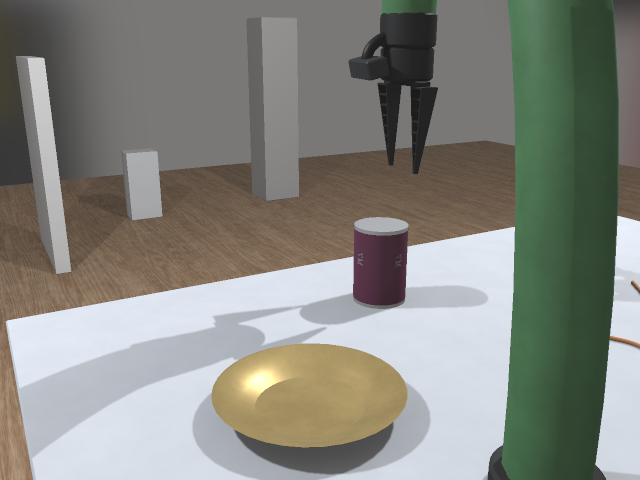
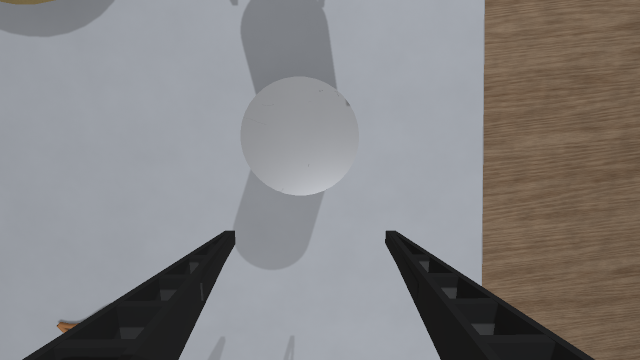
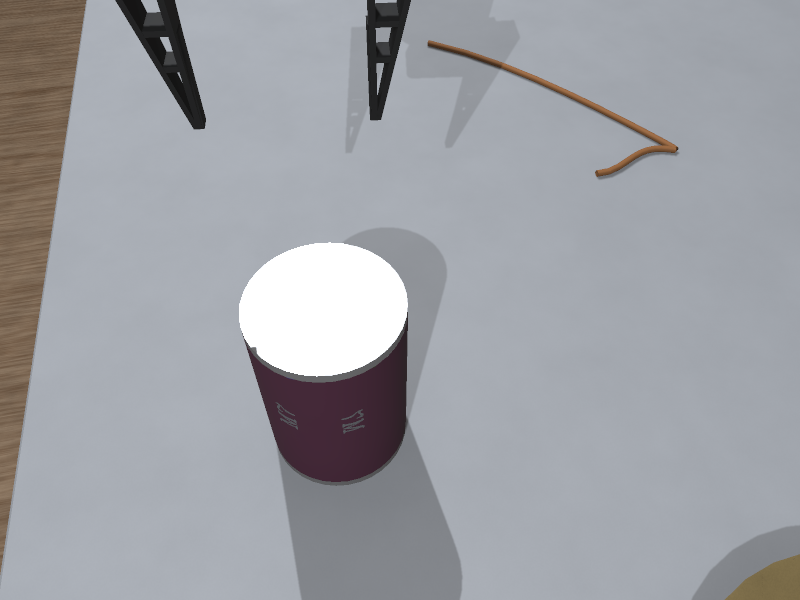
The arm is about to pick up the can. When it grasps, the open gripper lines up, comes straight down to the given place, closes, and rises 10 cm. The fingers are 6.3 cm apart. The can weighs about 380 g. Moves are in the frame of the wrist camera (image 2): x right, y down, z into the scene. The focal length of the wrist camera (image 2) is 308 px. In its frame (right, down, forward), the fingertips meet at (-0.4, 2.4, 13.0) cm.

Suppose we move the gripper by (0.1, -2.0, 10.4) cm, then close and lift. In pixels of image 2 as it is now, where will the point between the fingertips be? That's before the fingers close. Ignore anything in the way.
(316, 184)

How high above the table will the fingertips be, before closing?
7.7 cm

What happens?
A finger catches its edge, and pushes it aside.
